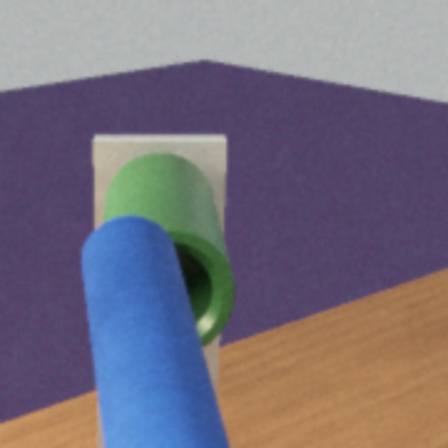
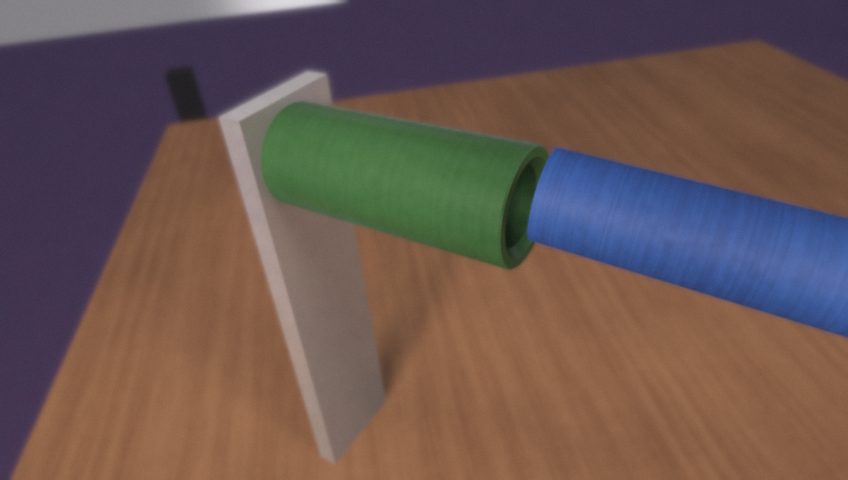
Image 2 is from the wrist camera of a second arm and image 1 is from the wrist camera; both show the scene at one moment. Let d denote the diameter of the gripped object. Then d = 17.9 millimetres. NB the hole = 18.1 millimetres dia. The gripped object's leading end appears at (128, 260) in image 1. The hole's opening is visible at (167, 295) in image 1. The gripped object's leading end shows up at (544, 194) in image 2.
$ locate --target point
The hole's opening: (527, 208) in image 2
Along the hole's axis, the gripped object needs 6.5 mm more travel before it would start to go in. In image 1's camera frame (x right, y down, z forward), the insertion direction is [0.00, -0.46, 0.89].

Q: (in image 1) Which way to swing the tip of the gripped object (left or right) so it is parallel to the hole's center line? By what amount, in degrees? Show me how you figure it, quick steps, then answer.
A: Tip at (128, 260)
50 mm back along its center line: (155, 391)
If it were straight, that would be at (129, 360)
The difference has a component of 23.7 px right
At about 6.46 px/mm, that's 23.7 / 6.46 = 3.7 mm
Its rear end leans asin(3.7 / 50) = 4° that way, so its tip points left
=> Right, 4°
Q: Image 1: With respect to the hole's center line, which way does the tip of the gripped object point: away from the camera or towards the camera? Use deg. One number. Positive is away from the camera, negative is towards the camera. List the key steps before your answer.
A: If it were straight, the gripped object would be seen about 18° from end-on
It's seen about 24° from end-on
Its rear end leans 24 - 18 = 6° away from the camera, so its tip points towards the camera
=> -6
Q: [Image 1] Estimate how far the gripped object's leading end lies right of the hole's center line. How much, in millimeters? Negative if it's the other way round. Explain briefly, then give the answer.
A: Tip at (128, 260), hole at (167, 295)
Gap along the axis ≈ 6.5 mm
Pushed straight in, it lands at (128, 249)
Its miss has a component of 36.4 px left
Scale that way ≈ 5.12 px/mm
Offset = 36.4 / 5.12 = 7.1 mm
=> -7.1
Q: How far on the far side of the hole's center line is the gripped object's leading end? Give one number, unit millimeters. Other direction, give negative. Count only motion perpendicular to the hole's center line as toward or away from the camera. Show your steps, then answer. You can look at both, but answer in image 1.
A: Image 1: tip at (128, 260), hole at (167, 295)
Image 2: tip at (544, 194), hole at (527, 208)
Let g be the gap along the axis, d the offset away from image 1's camera, and s the offset to the right in image 1
s ≈ -7.1 mm
In image 1 it looks -7.3 mm out along the axis: 0.33 g + 0.94 d + 0.04 s = -7.3
In image 2 it looks 2.3 mm out along the axis: 0.95 g + 0.2 d + 0.25 s = 2.3
Solving: g = 6.3 mm, d = -9.7 mm
=> -9.7
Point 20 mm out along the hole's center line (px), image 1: (170, 332)
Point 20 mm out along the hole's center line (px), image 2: (624, 231)
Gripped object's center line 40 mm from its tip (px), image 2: (783, 260)
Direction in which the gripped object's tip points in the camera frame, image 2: [-0.89, -0.29, 0.35]
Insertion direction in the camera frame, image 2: [-0.85, -0.25, 0.47]
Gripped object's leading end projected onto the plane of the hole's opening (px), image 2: (512, 187)
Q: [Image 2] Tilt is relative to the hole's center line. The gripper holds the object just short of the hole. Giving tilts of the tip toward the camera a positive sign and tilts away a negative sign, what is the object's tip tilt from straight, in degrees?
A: +7°
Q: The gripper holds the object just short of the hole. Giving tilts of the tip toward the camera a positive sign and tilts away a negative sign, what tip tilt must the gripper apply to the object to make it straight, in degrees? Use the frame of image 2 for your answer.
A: -7°
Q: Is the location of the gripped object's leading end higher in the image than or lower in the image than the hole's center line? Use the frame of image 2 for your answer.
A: Higher
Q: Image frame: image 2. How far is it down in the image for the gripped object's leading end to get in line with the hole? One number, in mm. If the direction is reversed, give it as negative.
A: 3.4
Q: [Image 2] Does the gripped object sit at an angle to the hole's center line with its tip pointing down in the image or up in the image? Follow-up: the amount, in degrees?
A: Up, 3°
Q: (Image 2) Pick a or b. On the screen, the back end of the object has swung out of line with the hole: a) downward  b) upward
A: a
